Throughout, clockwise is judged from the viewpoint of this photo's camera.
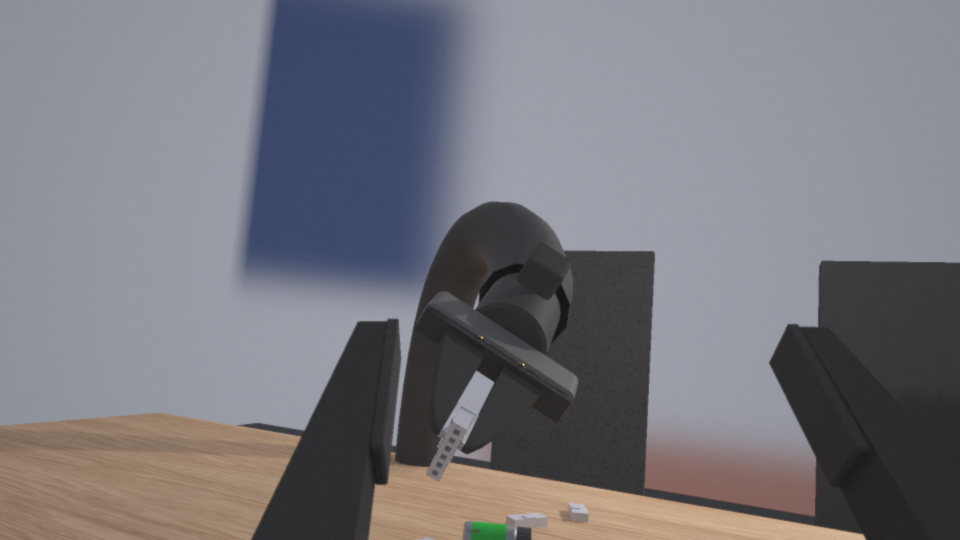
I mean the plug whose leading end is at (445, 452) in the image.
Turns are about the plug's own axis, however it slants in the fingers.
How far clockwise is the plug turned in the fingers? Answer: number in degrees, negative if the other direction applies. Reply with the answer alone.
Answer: -5.2

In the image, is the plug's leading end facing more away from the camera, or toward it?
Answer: toward

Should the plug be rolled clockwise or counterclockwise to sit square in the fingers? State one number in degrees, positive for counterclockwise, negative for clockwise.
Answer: -5.2
